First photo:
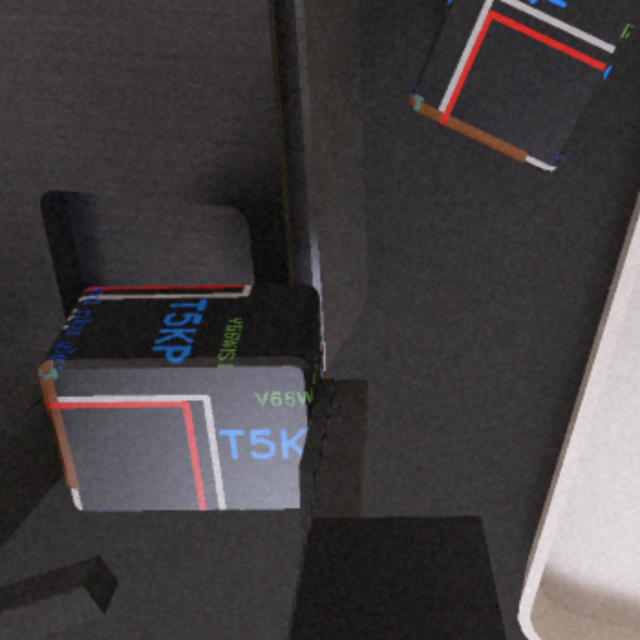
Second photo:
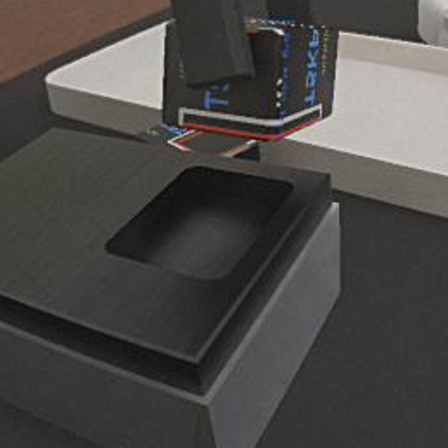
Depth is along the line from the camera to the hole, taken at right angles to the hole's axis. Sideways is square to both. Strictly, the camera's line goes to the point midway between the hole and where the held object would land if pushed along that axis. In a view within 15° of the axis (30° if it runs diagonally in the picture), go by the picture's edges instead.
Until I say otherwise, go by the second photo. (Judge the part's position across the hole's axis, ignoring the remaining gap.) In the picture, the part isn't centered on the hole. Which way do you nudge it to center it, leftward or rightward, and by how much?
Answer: Leftward, 12.2 mm
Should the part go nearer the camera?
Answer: Yes
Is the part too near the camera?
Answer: No
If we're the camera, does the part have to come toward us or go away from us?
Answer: toward us
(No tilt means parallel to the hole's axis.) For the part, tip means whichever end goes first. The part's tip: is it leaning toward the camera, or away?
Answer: toward
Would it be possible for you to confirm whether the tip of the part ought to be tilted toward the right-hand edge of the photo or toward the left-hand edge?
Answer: It ought to be tilted toward the right-hand edge.
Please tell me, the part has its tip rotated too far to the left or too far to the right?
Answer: Too far to the left.
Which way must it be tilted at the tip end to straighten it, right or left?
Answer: right
